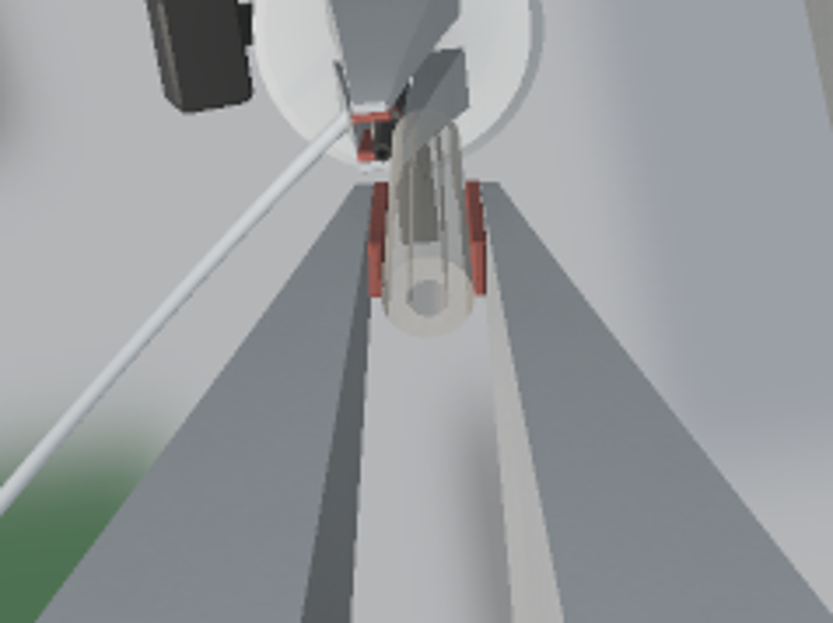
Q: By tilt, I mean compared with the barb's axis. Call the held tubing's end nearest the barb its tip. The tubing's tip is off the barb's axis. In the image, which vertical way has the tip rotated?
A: Up
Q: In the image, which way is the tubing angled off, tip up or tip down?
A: Tip up
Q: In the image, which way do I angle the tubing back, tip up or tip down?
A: Tip down
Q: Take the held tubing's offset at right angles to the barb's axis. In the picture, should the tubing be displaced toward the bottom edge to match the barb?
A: Yes
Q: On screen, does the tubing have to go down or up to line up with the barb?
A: Down
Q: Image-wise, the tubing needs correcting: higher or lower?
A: Lower
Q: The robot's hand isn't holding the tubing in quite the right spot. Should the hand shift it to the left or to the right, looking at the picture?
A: It should shift it to the left.
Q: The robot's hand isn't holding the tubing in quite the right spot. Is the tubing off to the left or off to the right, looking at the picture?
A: It's off to the right.
